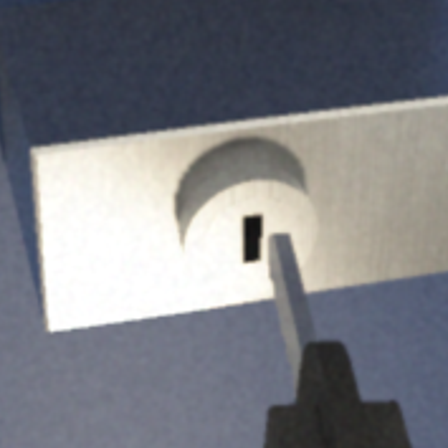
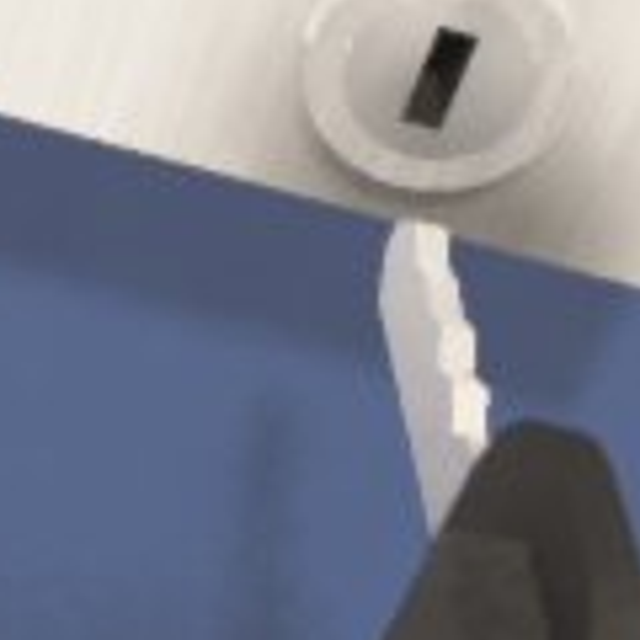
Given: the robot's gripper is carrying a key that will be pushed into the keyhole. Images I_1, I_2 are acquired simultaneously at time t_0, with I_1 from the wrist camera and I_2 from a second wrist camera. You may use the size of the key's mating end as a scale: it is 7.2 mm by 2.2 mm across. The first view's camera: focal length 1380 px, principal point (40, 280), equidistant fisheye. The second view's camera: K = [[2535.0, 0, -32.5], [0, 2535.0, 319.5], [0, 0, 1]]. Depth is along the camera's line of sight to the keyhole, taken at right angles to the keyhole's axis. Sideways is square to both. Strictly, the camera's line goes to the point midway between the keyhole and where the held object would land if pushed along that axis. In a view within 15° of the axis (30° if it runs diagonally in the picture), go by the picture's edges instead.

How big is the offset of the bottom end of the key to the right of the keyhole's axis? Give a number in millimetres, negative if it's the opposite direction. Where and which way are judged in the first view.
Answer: 2.6
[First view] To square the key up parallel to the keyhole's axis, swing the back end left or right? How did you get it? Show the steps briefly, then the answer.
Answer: Tip at (275, 242)
20 mm back along its center line: (300, 346)
If it were straight, that would be at (324, 341)
The difference has a component of 23.9 px left
At about 8.77 px/mm, that's 23.9 / 8.77 = 2.7 mm
Its back end leans asin(2.7 / 20) = 8° that way, so its tip points right
=> Right
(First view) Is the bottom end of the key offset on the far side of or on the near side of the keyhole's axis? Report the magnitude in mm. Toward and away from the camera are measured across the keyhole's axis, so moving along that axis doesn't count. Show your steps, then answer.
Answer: The first view: tip at (275, 242), keyhole at (252, 239)
The second view: tip at (407, 237), keyhole at (439, 78)
Let g be the gap along the axis, d the offset away from the first view's camera, and s the offset to the right in the first view
s ≈ 2.6 mm
In the first view it looks 1.6 mm out along the axis: 0.62 g + 0.78 d - 0.01 s = 1.6
In the second view it looks 10.4 mm out along the axis: 0.53 g - 0.85 d + 0.02 s = 10.4
Solving: g = 10.1 mm, d = -5.9 mm
=> Near side, 5.9 mm
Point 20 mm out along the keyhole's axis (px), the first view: (295, 331)
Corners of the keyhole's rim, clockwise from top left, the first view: (242, 215), (263, 212), (261, 261), (240, 264)
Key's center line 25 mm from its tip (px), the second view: (468, 486)
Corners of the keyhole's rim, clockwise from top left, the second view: (438, 25), (480, 36), (439, 130), (399, 119)
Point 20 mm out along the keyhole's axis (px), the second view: (444, 248)
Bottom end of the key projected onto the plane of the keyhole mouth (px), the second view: (406, 153)
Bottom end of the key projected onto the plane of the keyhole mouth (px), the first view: (253, 198)
